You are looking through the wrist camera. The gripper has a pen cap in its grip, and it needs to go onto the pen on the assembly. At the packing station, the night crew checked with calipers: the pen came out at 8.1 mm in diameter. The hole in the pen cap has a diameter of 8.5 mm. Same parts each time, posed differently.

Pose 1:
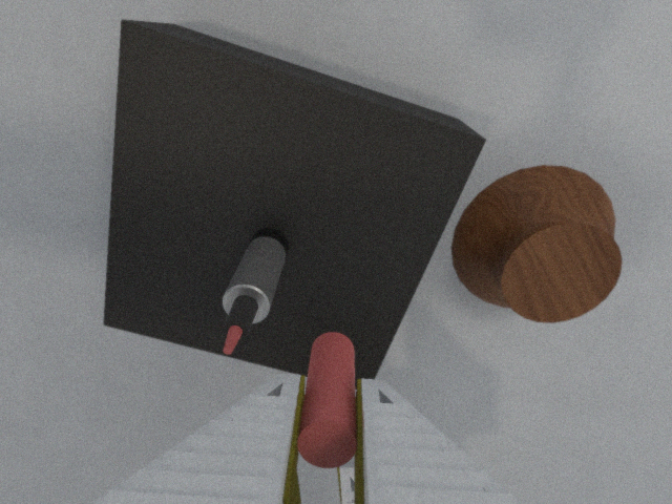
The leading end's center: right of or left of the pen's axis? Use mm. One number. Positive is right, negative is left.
27
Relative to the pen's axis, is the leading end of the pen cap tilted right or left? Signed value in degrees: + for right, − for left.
2
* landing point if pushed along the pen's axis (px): (333, 347)
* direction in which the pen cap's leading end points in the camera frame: [0.03, -0.31, 0.95]

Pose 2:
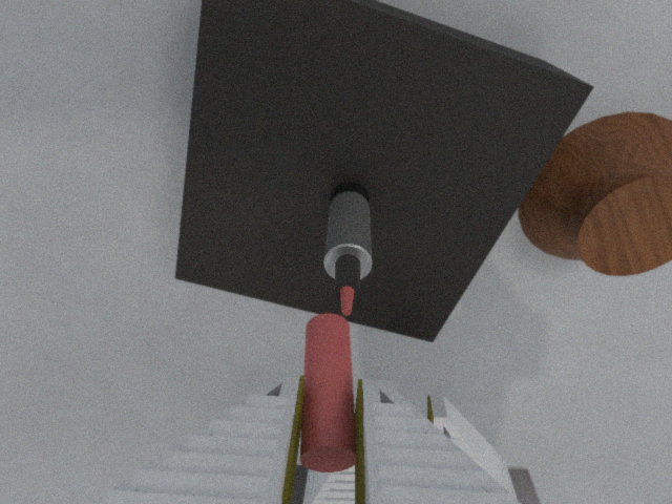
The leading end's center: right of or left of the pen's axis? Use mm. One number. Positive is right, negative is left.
-5
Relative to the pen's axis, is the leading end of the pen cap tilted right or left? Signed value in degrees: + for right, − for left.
-4
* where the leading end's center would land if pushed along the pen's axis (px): (329, 309)
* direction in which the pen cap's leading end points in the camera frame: [-0.02, -0.63, 0.77]

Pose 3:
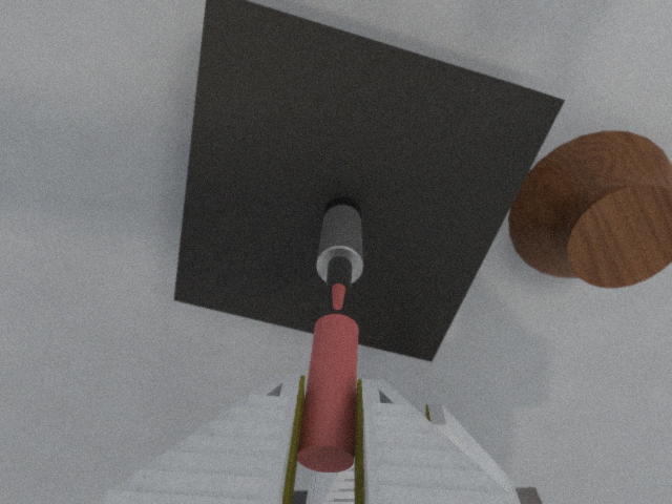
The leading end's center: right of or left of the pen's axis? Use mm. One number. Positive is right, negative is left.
0
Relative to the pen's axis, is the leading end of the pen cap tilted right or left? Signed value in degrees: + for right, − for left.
1
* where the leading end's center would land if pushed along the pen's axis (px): (337, 306)
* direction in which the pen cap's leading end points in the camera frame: [0.07, -0.63, 0.78]
